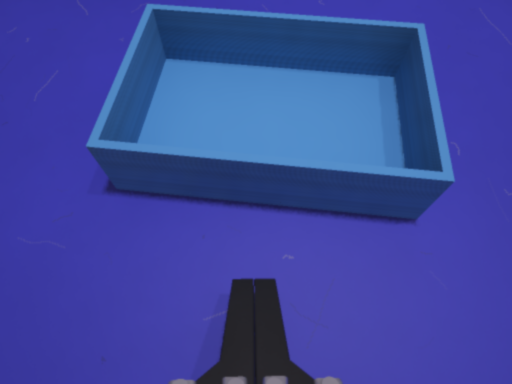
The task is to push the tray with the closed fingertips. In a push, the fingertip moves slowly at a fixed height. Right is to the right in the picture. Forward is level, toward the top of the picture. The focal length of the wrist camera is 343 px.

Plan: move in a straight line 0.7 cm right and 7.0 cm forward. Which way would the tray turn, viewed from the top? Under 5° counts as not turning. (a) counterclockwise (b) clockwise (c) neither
c

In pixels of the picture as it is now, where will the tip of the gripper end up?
(268, 152)

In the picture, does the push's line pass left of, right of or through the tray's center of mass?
Through it

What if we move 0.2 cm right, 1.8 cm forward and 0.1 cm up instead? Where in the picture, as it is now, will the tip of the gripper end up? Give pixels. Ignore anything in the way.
(259, 251)

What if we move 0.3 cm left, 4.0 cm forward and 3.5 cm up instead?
(246, 164)

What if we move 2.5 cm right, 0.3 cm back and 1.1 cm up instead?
(320, 295)

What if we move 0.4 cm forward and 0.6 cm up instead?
(255, 280)
